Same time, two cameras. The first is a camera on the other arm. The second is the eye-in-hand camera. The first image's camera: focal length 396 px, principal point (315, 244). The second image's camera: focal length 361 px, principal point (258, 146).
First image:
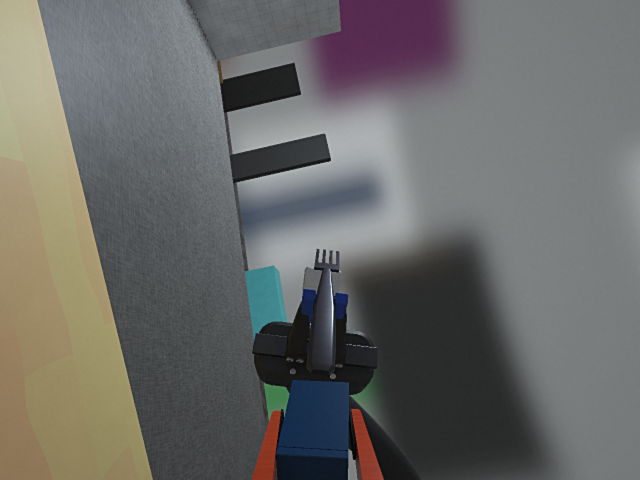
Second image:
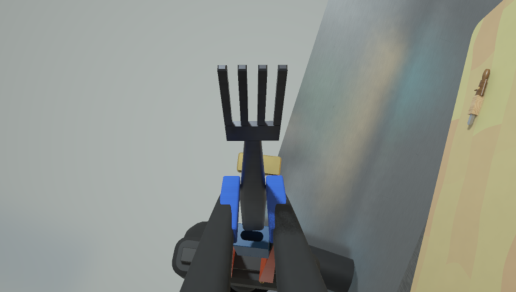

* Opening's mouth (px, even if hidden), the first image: (320, 395)
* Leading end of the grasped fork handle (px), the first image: (320, 372)
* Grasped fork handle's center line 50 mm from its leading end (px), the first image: (323, 316)
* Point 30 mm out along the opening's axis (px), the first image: (325, 355)
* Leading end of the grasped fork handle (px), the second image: (253, 228)
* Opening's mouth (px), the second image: (251, 235)
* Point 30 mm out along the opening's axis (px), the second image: (249, 225)
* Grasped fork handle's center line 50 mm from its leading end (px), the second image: (253, 201)
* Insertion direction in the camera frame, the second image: [0.03, 0.44, 0.90]
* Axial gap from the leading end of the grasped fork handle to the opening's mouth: 13 mm
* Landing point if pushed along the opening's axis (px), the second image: (254, 232)
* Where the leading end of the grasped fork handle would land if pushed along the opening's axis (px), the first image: (318, 391)
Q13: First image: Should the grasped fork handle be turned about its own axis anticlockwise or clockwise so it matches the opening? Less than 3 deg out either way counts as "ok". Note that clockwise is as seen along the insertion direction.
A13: Clockwise
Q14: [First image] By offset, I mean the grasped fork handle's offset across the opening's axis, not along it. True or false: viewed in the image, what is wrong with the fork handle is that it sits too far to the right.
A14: False
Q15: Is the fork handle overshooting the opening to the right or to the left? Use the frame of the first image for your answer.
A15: left
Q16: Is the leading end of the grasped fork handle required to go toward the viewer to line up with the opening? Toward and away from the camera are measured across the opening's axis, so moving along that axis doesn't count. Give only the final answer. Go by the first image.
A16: No
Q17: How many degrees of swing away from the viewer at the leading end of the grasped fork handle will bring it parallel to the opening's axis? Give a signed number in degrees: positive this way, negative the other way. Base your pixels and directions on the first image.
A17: -3
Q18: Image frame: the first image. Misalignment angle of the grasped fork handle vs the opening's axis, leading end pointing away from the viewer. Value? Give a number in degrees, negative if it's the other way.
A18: 3
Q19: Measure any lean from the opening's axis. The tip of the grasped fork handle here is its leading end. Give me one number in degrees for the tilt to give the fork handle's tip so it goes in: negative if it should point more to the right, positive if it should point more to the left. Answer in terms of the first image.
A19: +2°
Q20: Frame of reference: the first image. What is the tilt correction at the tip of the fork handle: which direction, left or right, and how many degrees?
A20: Left, 2°
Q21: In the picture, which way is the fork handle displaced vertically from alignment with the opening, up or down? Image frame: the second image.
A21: Up
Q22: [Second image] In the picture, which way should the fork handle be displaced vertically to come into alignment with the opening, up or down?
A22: Down
